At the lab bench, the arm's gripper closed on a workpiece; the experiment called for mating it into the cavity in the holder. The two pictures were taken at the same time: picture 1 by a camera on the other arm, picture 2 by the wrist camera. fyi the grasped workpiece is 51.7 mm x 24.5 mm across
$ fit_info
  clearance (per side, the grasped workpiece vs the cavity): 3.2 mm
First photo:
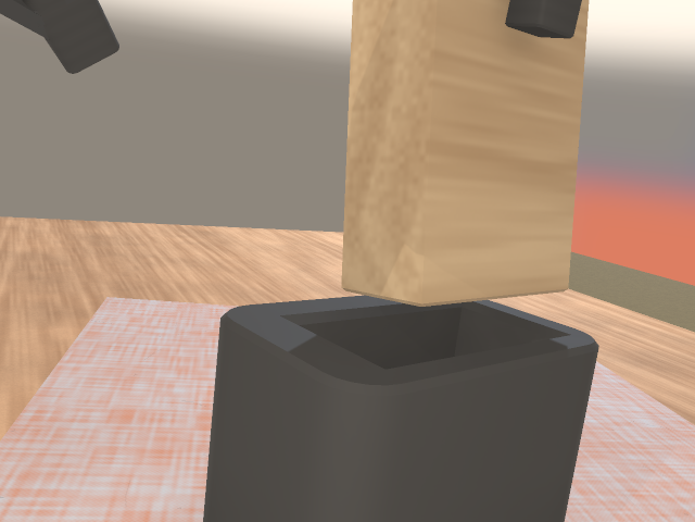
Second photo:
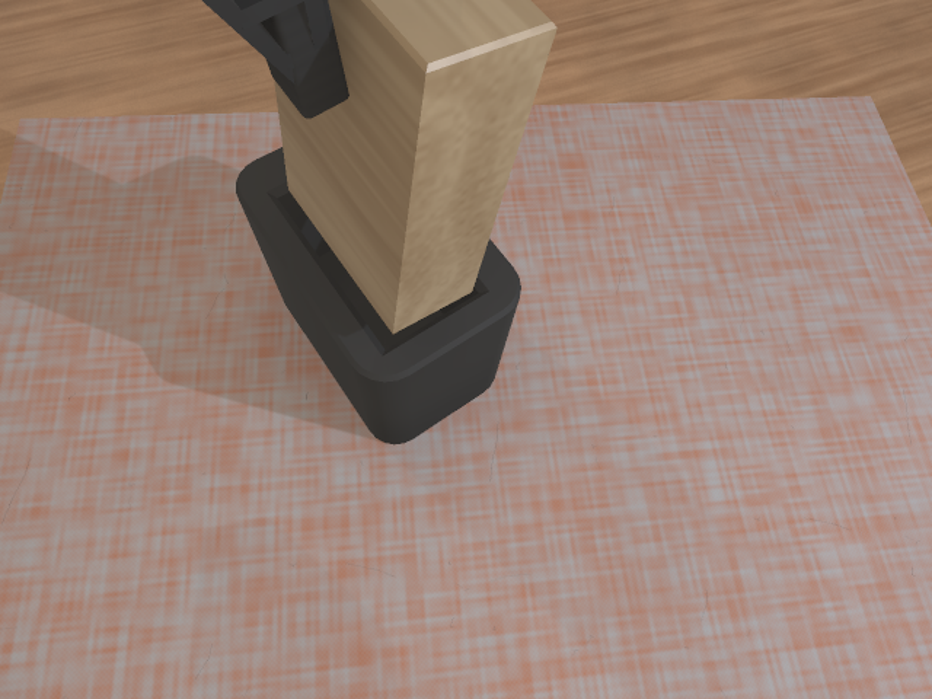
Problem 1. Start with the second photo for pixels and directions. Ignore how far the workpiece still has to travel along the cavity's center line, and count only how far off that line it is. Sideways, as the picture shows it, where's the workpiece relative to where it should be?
Too far right

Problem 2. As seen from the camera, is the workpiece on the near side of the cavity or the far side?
near

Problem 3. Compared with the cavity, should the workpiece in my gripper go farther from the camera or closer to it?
It should go farther from the camera.

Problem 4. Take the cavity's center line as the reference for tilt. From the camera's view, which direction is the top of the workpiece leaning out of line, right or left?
Right

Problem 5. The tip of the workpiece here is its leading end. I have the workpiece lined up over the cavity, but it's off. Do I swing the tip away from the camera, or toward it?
Away from the camera.
